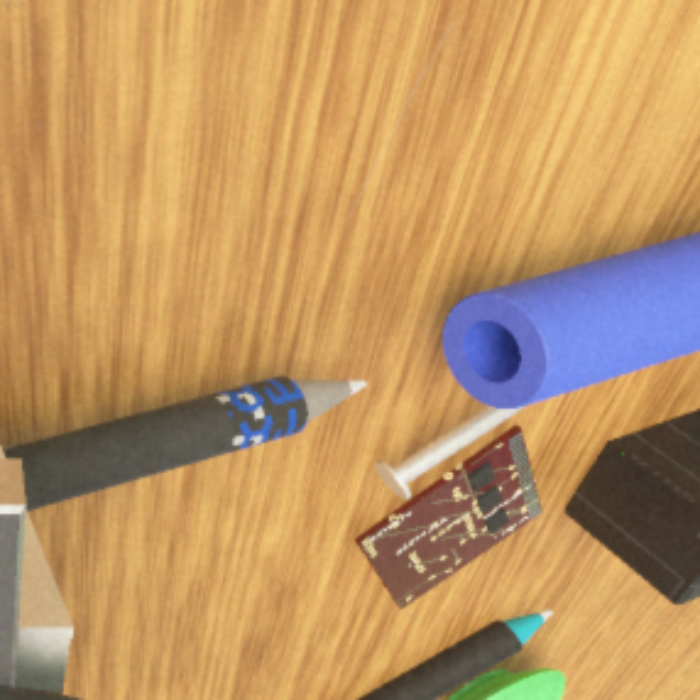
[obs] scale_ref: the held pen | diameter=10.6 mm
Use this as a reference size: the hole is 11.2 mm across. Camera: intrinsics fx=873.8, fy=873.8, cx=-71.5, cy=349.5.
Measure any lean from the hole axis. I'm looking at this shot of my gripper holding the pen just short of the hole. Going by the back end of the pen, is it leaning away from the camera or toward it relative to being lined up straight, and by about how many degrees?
Toward the camera, 2°

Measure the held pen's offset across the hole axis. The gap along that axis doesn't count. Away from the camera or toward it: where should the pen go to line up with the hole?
Toward it
